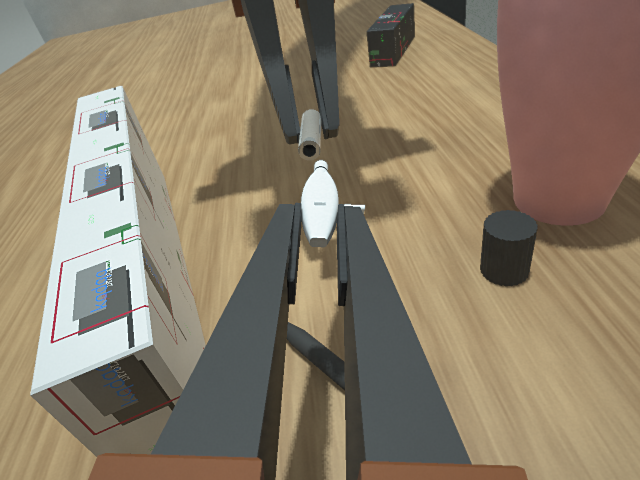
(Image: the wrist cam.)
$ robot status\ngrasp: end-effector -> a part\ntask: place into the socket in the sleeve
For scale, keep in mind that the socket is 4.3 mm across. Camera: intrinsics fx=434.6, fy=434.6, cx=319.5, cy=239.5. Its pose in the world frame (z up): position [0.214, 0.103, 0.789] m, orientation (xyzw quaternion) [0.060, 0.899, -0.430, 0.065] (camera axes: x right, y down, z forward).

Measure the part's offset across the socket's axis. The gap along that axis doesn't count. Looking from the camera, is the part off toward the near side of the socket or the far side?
Near side
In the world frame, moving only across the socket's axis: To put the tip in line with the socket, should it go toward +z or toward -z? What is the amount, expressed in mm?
1 mm -z
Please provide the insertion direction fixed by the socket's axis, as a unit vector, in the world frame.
[-0.07, -1.00, 0.01]
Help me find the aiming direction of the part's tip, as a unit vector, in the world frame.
[-0.07, -1.00, 0.01]
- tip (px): (321,165)
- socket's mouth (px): (309,150)
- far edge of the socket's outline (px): (309,156)
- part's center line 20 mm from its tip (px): (319,204)
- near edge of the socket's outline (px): (309,144)
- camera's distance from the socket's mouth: 14.3 cm
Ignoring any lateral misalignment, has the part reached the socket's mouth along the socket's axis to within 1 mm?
no
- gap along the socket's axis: 12 mm
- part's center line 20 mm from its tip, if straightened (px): (319,204)
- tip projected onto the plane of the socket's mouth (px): (321,146)
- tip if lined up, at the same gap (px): (307,170)
